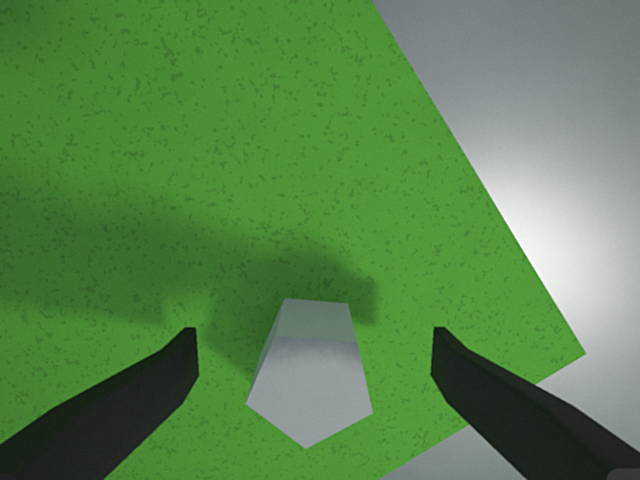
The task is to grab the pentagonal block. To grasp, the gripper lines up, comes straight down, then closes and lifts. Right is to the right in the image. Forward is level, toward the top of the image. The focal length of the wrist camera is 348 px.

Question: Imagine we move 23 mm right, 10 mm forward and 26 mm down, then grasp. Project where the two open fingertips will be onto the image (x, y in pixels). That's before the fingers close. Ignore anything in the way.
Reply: [258, 307] and [460, 306]

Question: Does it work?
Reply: No
